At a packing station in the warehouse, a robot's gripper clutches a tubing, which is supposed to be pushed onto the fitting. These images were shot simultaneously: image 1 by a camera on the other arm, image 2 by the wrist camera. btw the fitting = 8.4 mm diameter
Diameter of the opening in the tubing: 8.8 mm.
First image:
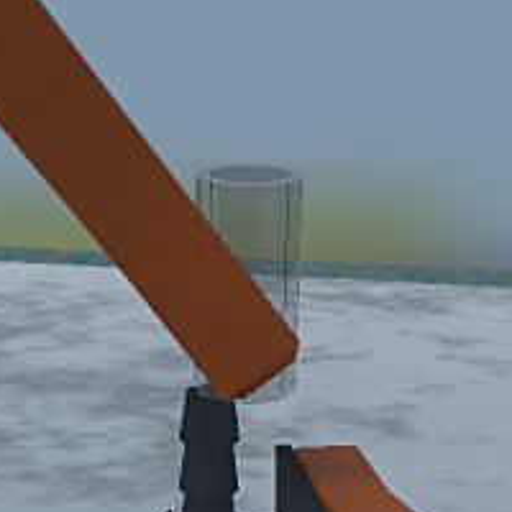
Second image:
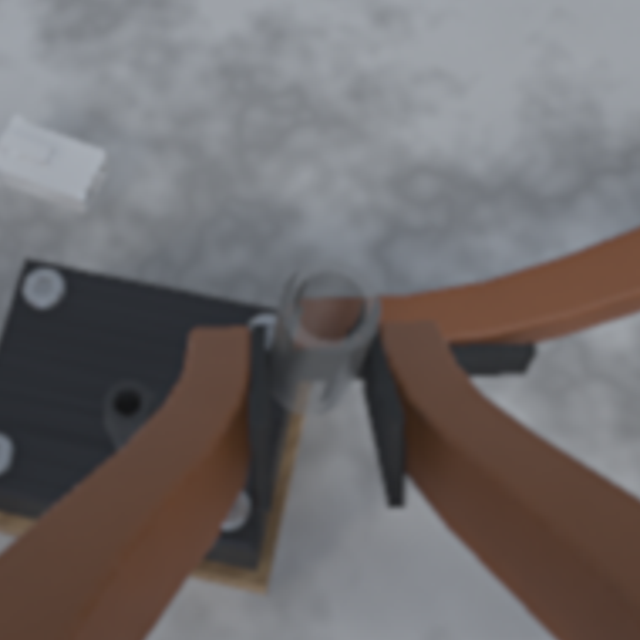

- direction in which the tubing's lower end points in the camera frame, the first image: [0.02, 0.95, 0.32]
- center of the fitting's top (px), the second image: (127, 402)
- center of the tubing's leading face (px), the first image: (244, 386)
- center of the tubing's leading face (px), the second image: (308, 372)
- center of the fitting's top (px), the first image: (209, 390)

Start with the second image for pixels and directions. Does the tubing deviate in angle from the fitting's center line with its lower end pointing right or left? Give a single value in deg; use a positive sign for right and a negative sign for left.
-5.1

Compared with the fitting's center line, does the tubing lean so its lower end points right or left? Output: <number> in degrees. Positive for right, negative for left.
-5.1
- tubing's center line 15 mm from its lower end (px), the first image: (247, 263)
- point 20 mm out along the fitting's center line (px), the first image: (211, 245)

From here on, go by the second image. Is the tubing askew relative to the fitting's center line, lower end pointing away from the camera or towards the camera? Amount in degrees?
1.2° away
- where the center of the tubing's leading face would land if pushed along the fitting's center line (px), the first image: (242, 448)
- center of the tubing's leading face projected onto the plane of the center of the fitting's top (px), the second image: (308, 389)
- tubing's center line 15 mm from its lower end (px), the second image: (320, 335)
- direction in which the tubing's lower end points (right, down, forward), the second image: [-0.05, 0.42, 0.91]
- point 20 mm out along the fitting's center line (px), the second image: (109, 356)

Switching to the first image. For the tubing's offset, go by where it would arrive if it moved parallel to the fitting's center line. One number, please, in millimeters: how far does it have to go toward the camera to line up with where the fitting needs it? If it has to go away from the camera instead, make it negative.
-25 mm

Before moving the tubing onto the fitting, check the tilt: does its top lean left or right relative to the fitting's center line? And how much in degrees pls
0.3° right
